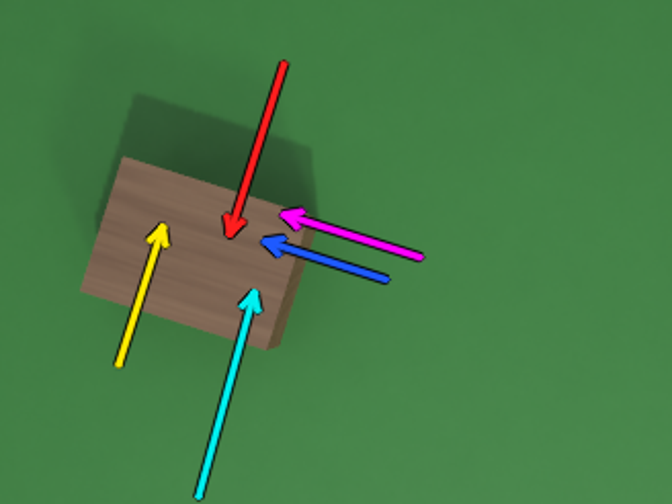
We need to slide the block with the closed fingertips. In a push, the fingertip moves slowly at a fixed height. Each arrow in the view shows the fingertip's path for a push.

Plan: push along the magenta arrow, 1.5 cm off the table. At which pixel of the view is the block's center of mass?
(203, 254)

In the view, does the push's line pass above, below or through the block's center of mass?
Above it

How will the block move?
It slides, and turns counterclockwise by about 15° (seen from above).
